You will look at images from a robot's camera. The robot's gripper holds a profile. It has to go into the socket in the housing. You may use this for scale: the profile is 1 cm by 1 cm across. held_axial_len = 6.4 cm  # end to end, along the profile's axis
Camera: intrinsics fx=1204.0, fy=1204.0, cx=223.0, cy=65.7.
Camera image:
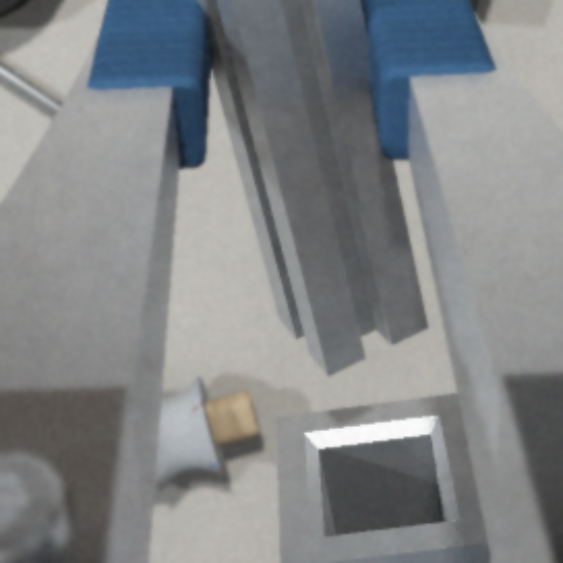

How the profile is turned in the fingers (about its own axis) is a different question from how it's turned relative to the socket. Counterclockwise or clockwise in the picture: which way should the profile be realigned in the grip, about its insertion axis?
clockwise
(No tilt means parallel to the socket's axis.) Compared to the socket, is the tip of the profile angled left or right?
Right.
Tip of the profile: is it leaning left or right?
Right.
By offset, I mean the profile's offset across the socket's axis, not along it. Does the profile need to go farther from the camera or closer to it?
Closer to the camera, by 6 mm.
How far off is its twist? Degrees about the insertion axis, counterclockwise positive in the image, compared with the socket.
+24
